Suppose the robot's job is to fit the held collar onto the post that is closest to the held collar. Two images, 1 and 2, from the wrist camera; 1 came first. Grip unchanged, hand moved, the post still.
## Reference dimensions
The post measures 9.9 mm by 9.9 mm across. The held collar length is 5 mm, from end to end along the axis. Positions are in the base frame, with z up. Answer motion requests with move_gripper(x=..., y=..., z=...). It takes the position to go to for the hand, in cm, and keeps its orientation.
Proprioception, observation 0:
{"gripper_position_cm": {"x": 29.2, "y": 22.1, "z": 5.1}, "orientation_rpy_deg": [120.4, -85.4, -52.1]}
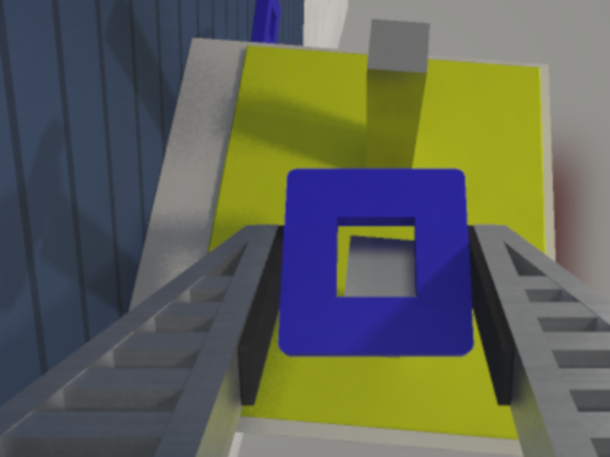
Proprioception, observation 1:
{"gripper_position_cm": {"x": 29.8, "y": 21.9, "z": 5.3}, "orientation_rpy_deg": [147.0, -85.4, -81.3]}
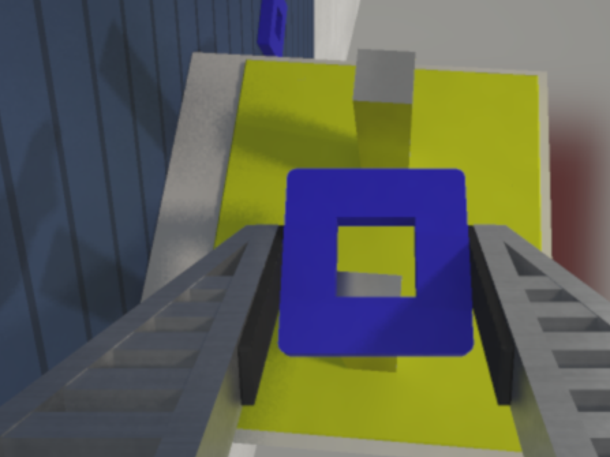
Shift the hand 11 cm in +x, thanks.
move_gripper(x=40.8, y=21.9, z=5.3)
